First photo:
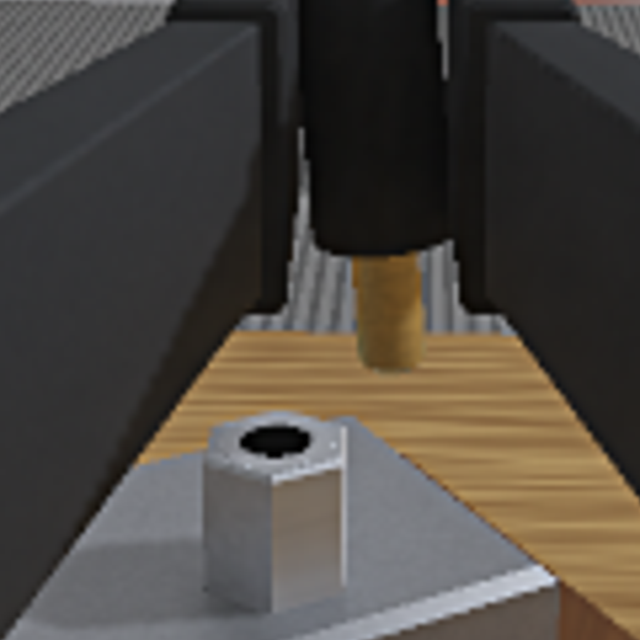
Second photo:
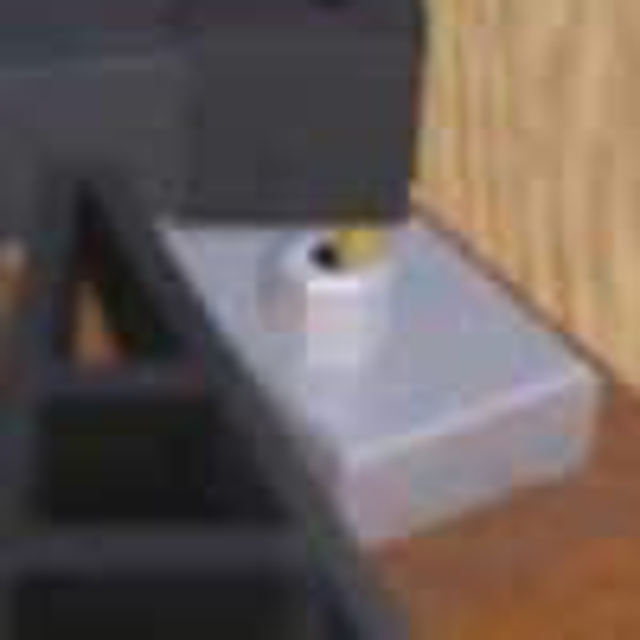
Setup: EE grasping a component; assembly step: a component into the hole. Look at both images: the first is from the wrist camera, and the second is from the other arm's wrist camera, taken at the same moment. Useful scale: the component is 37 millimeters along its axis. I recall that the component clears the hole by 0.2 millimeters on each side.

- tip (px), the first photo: (393, 366)
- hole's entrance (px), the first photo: (276, 441)
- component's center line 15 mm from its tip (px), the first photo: (379, 186)
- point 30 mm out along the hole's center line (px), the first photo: (274, 77)
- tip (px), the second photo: (358, 262)
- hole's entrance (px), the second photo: (334, 257)
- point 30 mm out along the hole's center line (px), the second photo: (344, 25)
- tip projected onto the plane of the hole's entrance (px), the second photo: (356, 304)
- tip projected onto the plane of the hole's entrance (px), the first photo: (393, 430)
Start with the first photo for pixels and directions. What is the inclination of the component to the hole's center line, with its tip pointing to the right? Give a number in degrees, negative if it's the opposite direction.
4
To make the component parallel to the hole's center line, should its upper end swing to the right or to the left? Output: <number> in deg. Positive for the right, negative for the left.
4
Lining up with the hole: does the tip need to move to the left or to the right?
left
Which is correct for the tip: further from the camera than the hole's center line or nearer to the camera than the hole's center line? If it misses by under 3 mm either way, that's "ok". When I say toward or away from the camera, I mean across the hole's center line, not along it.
ok
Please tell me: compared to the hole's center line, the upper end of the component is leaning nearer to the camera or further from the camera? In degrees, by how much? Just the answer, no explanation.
2 degrees further
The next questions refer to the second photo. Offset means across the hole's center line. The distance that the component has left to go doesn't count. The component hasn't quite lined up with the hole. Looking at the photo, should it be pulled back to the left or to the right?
It should be pulled back to the left.
